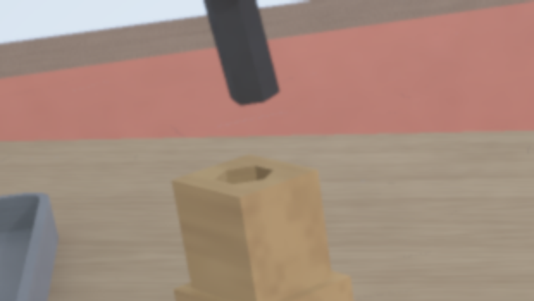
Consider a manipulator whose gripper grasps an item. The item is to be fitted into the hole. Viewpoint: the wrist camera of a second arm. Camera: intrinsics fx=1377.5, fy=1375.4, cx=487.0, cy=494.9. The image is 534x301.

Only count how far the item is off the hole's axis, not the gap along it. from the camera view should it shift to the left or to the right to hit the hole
to the left
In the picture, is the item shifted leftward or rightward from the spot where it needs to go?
It's shifted rightward.
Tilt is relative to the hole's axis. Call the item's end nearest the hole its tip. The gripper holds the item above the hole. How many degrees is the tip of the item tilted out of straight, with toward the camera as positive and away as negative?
-5°
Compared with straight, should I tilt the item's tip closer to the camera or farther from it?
Closer to the camera.
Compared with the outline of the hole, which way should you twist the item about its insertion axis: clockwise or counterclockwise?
Twist it counterclockwise.
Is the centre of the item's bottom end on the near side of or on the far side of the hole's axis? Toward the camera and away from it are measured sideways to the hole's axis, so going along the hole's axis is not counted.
far side
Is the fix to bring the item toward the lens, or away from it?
Toward the lens, 6.3 mm.
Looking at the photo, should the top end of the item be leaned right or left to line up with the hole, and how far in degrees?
Right, 6°
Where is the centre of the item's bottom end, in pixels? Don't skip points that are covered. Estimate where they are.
(255, 96)
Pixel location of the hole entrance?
(244, 174)
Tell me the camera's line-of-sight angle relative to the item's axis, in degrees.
72
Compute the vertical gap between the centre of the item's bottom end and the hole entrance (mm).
9.7
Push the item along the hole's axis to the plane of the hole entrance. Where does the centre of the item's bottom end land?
(265, 160)
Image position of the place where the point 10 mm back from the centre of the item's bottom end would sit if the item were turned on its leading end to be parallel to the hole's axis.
(245, 26)
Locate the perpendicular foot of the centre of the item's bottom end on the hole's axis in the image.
(233, 109)
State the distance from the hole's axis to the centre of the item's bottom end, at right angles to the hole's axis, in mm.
7.1
